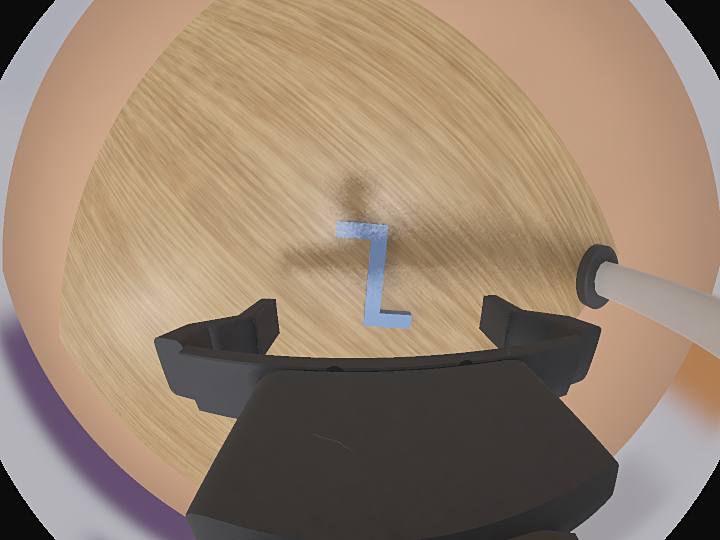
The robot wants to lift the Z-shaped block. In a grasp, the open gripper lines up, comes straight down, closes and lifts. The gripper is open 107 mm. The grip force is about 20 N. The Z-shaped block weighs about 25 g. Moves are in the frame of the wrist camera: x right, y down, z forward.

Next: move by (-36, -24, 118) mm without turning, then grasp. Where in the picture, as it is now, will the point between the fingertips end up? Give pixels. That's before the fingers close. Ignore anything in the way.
(334, 268)

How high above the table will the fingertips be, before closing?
8 mm

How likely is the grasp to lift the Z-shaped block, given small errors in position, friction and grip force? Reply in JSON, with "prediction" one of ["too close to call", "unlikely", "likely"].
{"prediction": "likely"}

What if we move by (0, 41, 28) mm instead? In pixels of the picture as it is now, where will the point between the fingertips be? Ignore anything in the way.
(377, 371)

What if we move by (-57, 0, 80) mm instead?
(304, 298)
